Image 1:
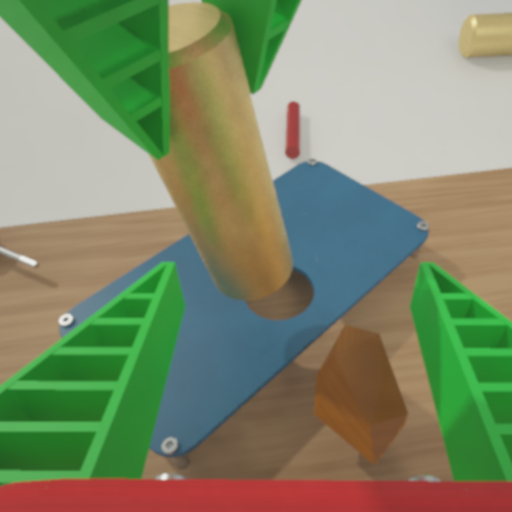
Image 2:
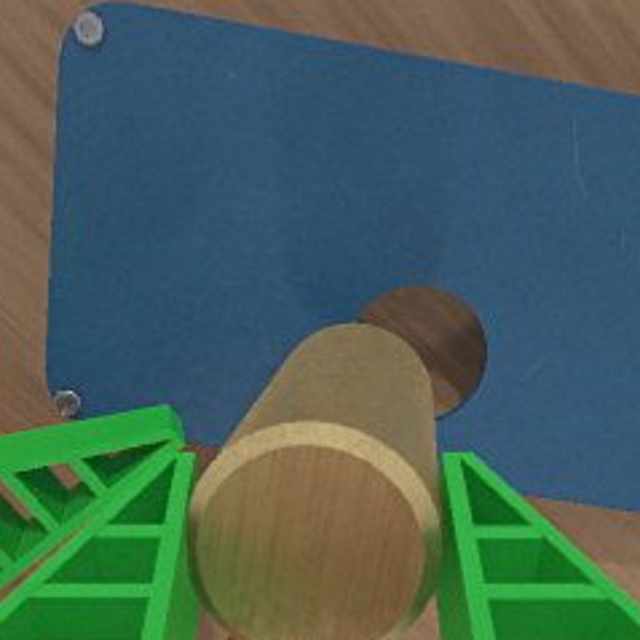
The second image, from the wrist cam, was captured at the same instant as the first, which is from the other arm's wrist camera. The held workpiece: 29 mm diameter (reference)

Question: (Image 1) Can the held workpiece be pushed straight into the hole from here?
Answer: Not yet. Tilt the held workpiece's tail end 9 degrees right, pivoting on its leading end. Move the held workpiece 8.8 mm right and 10.4 mm away from the camera. Then guide it straight in.
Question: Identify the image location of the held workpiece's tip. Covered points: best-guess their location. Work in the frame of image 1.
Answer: (254, 271)
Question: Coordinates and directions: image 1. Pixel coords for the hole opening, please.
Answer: (279, 290)
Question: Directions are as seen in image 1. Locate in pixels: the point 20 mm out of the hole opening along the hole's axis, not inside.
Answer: (276, 259)
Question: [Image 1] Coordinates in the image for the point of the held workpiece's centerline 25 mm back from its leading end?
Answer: (235, 220)
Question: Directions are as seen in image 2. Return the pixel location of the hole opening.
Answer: (415, 357)
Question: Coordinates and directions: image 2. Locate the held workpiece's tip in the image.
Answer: (354, 401)
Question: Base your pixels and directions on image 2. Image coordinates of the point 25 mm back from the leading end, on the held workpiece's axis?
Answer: (344, 433)
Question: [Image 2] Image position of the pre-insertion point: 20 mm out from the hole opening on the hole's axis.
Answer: (424, 388)
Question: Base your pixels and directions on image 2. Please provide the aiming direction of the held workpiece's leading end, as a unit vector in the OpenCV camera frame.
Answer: [0.11, -0.34, 0.93]
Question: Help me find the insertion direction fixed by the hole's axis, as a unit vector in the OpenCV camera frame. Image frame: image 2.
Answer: [0.01, -0.45, 0.89]
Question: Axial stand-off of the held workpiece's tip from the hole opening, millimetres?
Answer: 26.6 mm
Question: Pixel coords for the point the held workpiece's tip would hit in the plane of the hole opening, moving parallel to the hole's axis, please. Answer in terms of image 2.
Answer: (350, 359)
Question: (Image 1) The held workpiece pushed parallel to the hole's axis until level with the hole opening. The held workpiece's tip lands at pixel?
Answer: (259, 312)
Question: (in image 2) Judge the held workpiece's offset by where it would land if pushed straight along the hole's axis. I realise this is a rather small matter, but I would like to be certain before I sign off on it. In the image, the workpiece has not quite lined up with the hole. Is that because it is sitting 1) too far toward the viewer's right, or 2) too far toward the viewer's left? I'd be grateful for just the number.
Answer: 2
